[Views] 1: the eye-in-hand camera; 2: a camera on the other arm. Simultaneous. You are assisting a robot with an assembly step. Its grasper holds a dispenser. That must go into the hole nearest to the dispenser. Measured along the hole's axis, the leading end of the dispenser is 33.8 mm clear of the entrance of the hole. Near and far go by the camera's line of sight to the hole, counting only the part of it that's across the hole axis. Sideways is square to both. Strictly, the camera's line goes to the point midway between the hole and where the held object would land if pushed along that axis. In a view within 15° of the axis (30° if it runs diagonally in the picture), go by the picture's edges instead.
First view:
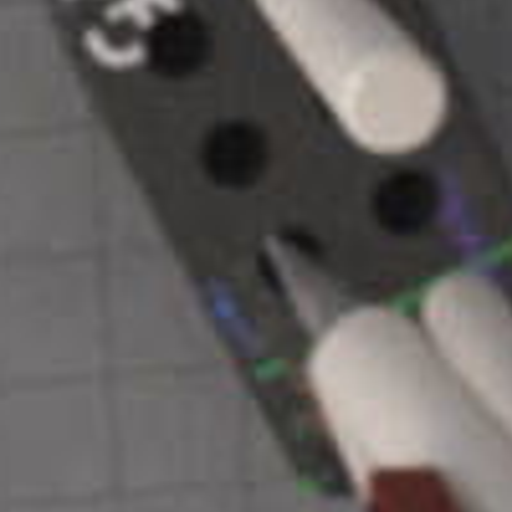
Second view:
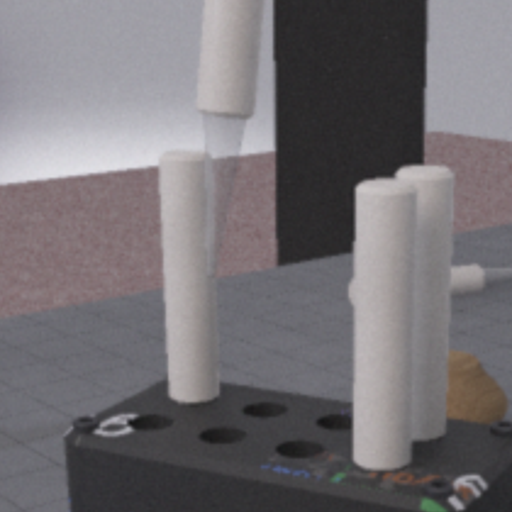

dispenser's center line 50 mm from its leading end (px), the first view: (444, 445)
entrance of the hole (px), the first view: (236, 154)
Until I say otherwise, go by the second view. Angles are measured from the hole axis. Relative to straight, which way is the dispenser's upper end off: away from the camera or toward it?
Its upper end is off away from the camera.
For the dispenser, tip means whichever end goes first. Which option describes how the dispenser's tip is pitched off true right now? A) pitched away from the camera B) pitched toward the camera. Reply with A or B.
B
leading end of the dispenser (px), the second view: (211, 275)
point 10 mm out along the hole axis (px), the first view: (248, 179)
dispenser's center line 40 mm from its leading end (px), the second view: (229, 66)
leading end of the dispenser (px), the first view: (272, 241)
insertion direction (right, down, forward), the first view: [-0.06, -0.22, 0.97]
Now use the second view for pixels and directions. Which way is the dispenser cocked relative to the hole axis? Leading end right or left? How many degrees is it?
left, 7 degrees
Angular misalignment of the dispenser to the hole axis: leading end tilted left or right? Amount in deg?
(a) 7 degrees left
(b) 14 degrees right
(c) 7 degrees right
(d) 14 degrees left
a
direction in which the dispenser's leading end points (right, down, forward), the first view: [-0.19, -0.21, 0.96]
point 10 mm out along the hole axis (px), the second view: (221, 389)
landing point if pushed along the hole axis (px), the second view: (216, 435)
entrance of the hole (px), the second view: (222, 435)
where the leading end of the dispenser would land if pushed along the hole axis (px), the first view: (228, 149)
